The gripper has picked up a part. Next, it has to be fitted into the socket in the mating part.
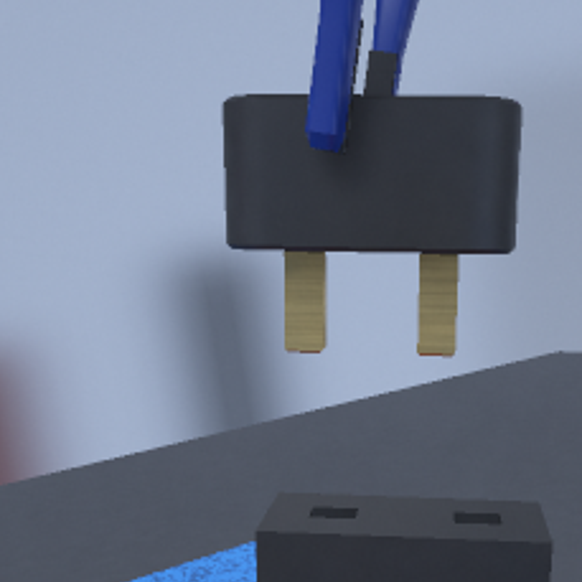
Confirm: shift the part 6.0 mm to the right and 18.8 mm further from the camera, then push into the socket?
Not yet. That move goes the wrong way. Move the part 6.0 mm to the right and 18.8 mm nearer to the camera. Then guide it straight in.
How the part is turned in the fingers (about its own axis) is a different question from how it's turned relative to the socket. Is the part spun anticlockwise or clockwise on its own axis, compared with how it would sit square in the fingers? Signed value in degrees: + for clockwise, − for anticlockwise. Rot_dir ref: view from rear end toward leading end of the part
-8
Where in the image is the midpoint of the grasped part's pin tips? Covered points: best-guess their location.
[370, 353]
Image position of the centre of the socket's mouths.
[405, 515]
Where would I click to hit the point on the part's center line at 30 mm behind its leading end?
[373, 166]
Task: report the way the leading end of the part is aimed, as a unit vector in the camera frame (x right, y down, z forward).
[-0.02, 0.97, 0.25]
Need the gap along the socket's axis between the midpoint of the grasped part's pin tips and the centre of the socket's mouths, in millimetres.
22.1 mm
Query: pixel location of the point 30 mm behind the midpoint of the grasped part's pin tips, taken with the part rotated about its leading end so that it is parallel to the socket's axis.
[373, 166]
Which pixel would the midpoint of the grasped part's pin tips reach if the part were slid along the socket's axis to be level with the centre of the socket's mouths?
[369, 478]
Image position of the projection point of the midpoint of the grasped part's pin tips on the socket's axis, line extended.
[408, 373]
